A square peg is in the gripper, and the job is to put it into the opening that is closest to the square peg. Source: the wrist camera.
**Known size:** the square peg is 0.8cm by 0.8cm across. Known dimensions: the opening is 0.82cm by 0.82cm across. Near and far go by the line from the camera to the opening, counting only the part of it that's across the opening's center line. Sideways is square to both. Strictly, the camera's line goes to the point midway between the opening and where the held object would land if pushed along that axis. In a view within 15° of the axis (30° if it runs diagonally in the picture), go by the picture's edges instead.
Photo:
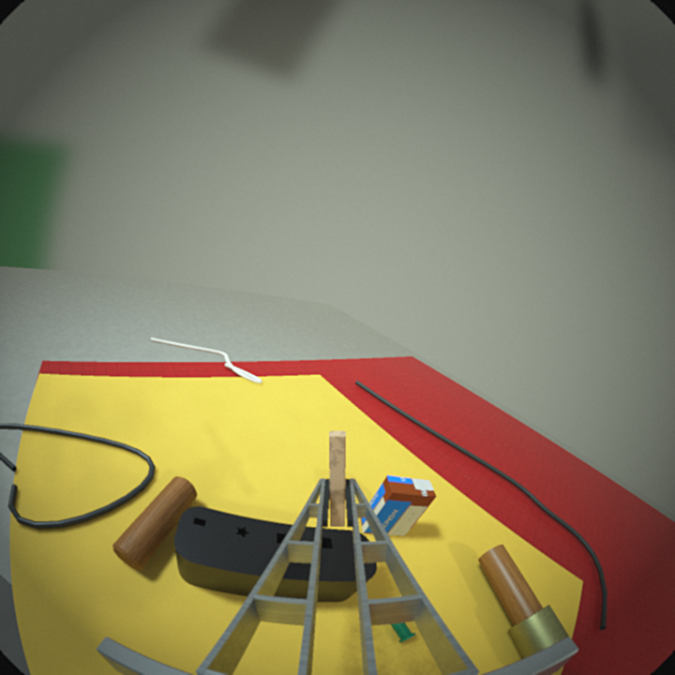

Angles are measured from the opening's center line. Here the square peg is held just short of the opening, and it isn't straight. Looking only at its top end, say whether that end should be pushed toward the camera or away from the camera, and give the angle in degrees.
Toward the camera, 8.1°
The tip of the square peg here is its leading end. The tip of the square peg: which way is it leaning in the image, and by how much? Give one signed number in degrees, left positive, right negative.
-24.0°
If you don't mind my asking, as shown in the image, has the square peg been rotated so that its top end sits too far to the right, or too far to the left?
Its top end sits 24.0° too far to the left.
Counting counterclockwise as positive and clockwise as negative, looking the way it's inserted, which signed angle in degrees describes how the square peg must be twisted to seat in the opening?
11.2°
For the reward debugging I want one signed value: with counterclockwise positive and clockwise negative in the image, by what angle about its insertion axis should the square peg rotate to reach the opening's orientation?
11.2°
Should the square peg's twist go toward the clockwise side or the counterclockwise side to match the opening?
counterclockwise
